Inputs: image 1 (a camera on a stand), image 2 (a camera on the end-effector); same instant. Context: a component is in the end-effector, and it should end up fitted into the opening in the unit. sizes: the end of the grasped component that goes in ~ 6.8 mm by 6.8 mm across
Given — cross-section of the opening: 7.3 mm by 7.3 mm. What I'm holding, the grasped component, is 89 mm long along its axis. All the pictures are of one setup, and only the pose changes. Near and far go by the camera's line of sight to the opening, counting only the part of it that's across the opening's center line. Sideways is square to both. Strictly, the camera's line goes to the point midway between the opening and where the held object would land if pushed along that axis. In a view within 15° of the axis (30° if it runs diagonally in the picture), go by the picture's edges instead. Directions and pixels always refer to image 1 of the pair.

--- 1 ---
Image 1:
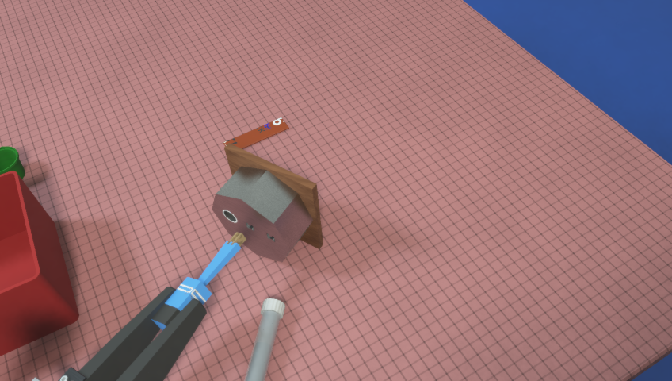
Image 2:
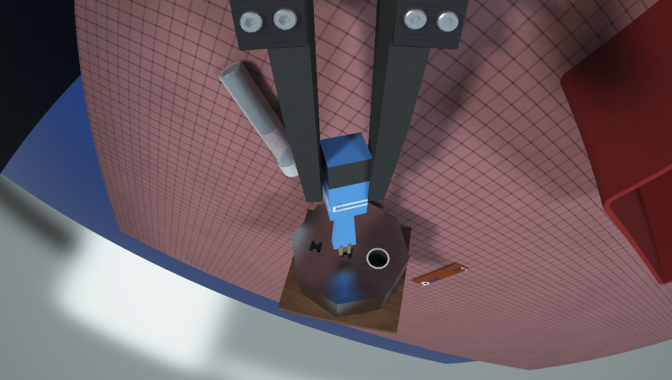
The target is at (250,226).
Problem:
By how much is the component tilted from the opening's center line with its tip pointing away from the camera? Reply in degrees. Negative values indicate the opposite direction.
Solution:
0
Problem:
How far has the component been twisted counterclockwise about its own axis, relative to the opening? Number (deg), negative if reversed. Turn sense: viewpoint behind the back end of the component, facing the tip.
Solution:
27
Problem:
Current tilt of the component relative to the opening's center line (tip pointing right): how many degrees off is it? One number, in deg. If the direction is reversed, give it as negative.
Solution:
0
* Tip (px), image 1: (241,235)

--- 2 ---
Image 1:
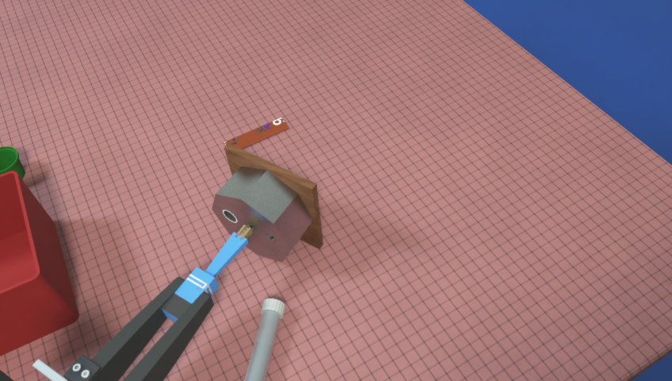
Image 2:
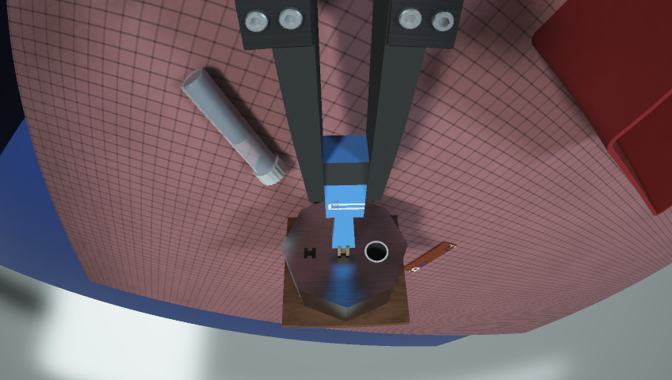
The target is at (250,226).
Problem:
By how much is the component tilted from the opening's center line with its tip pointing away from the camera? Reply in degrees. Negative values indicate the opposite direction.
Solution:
0
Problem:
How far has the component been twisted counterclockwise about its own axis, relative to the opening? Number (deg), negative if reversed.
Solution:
0
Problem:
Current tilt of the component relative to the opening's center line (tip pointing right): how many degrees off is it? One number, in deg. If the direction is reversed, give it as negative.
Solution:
0
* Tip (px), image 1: (248,228)

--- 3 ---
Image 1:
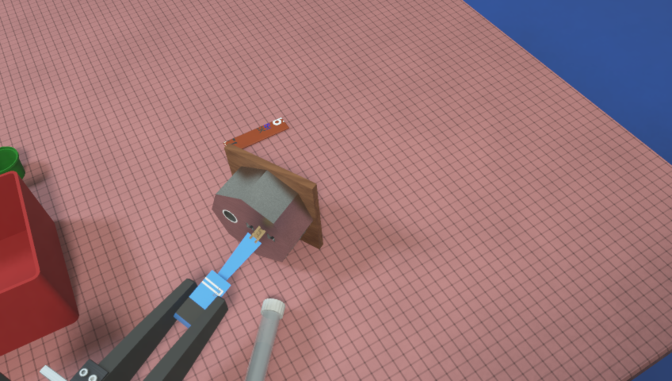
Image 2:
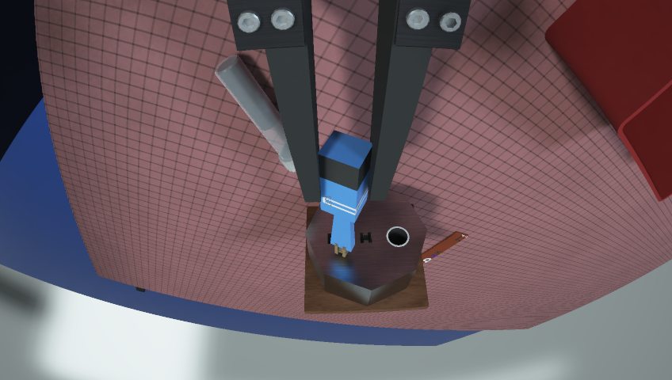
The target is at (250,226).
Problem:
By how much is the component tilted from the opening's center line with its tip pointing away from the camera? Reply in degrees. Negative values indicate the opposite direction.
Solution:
0
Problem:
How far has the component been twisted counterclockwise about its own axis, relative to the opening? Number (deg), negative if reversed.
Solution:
-27
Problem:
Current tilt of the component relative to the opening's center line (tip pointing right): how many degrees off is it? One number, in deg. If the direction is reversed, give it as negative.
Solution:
0
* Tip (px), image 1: (261,229)
